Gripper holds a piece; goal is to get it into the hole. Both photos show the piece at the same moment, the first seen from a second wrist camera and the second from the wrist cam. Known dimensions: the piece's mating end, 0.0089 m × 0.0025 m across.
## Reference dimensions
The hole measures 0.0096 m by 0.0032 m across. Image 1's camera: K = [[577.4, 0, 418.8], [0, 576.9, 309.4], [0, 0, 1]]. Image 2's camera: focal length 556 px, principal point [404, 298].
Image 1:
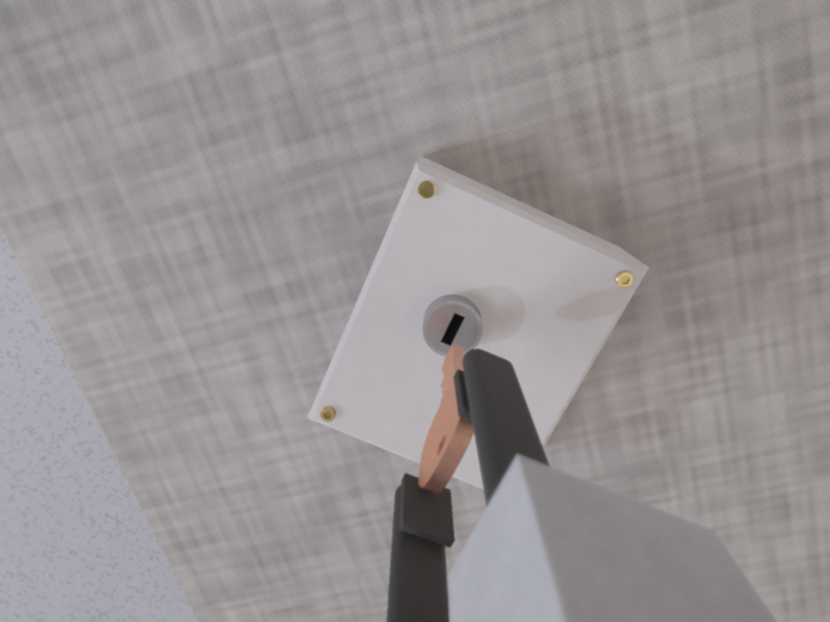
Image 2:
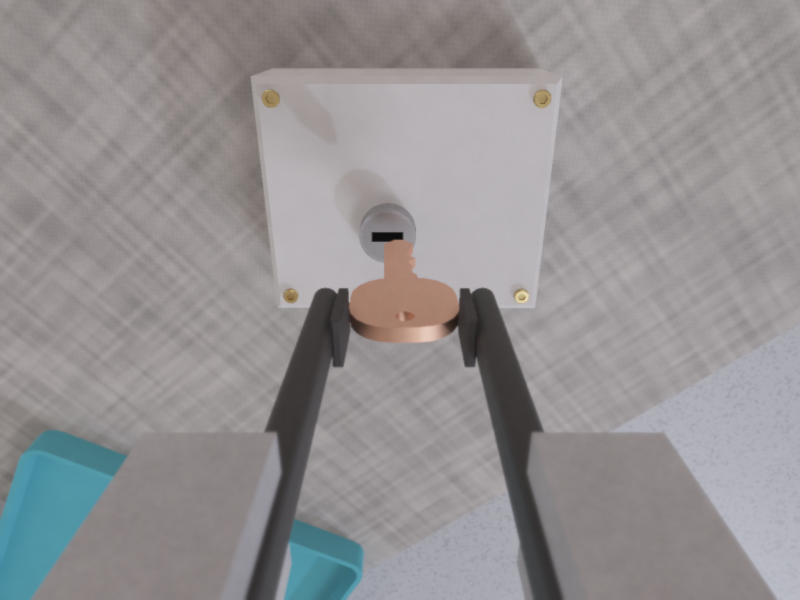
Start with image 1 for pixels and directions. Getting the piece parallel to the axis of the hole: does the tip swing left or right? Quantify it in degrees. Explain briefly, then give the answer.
Tip at [451, 354]
30 mm back along its center line: [450, 410]
If it were straight, that would be at [453, 406]
The difference has a component of 3.3 px left
At about 4.56 px/mm, that's 3.3 / 4.56 = 0.7 mm
Its rear end leans asin(0.7 / 30) = 1° that way, so its tip points right
Answer: left, 1 degree

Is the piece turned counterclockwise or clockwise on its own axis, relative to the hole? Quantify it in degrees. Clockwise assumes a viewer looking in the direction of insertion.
0 degrees

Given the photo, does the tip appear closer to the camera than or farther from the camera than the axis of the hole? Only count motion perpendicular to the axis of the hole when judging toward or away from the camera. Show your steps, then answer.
Image 1: tip at [451, 354], hole at [452, 329]
Image 2: tip at [399, 244], hole at [387, 236]
Let g be the gap along the axis, d the offset away from image 1's camera, and s the offset to the right in image 1
s ≈ -0.5 mm
In image 1 it looks 6.8 mm out along the axis: 0.34 g + 0.94 d = 6.8
In image 2 it looks 1.7 mm out along the axis: 0.35 g - 0.5 d - 0.79 s = 1.7
Solving: g = 9.3 mm, d = 3.9 mm
Answer: farther

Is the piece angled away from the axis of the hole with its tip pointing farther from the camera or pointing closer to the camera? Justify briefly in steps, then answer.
Tip at [451, 354]
30 mm back along its center line: [450, 410]
If it were straight, that would be at [453, 406]
The difference has a component of 3.3 px farther from the camera
At about 4.09 px/mm, that's 3.3 / 4.09 = 0.8 mm
Its rear end leans asin(0.8 / 30) = 2° that way, so its tip points closer to the camera
Answer: closer

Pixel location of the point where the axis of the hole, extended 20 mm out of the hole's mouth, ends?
[453, 356]

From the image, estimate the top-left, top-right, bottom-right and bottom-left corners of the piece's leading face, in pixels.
[449, 348], [458, 352], [453, 360], [445, 357]

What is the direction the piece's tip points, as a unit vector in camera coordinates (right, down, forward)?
[0.06, -0.33, 0.94]

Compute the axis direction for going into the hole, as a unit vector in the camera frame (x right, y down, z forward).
[0.04, -0.31, 0.95]

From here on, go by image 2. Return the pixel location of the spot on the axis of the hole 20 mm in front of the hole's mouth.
[385, 263]

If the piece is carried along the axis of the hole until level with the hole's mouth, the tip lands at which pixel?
[399, 232]

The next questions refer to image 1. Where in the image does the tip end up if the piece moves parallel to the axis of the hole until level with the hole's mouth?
[451, 342]

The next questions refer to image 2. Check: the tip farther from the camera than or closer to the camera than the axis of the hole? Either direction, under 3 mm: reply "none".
none

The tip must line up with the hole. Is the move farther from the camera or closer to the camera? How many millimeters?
farther, 1.5 mm
